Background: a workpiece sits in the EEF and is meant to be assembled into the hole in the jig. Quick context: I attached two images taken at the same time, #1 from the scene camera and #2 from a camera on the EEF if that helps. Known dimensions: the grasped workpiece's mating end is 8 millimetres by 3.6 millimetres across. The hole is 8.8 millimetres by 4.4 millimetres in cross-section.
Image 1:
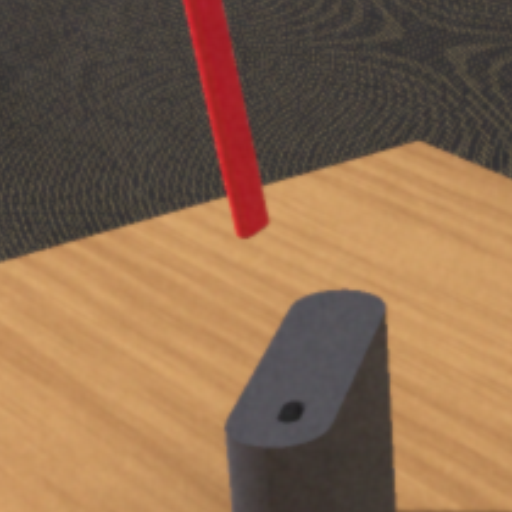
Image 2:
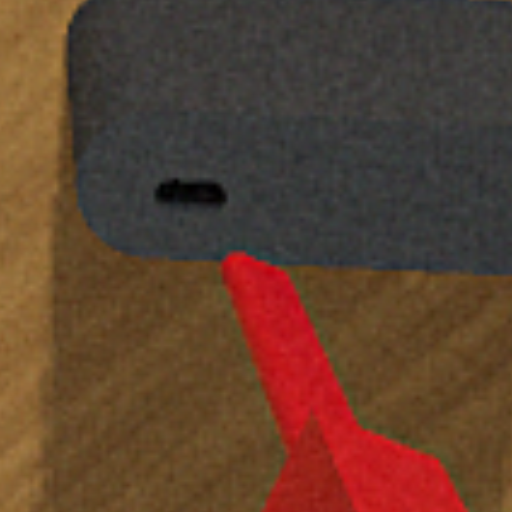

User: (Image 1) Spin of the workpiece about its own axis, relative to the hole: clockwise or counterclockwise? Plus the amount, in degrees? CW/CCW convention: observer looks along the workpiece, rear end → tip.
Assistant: clockwise, 20 degrees

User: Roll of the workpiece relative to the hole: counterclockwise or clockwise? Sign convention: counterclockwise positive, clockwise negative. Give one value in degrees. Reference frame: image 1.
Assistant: -20

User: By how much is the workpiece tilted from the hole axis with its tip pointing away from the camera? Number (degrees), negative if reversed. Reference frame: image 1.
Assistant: -2

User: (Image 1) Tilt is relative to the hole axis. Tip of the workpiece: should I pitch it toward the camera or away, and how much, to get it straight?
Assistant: Away, 2°

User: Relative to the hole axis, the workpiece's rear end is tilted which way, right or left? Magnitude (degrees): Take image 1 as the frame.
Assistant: left, 7 degrees

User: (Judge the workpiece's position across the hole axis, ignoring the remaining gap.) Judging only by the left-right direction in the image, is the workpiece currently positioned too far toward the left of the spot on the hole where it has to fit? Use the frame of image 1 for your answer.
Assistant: Yes

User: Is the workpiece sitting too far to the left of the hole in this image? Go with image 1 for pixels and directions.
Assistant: Yes

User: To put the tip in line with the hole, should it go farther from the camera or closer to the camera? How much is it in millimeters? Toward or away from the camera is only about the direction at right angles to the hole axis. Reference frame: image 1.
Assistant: closer, 5.1 mm

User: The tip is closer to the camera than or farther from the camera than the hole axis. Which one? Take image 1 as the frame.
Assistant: farther
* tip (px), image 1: (253, 231)
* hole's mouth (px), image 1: (291, 411)
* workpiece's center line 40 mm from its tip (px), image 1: (206, 14)
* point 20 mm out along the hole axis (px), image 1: (284, 312)
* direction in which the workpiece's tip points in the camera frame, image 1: [0.15, 0.90, 0.41]
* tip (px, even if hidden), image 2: (254, 275)
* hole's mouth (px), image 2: (190, 197)
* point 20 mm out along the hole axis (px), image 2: (204, 266)
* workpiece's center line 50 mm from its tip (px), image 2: (328, 451)
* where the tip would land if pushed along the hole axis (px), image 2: (225, 156)
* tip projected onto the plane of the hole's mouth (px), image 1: (267, 401)

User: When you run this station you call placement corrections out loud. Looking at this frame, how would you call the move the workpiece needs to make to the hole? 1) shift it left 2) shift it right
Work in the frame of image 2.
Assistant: 1

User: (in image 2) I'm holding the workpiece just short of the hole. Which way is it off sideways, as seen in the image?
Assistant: Right.

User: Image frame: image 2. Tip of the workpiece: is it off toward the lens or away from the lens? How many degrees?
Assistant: Away from the lens, 7°

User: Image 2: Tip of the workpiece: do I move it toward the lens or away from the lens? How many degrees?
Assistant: Toward the lens, 7°
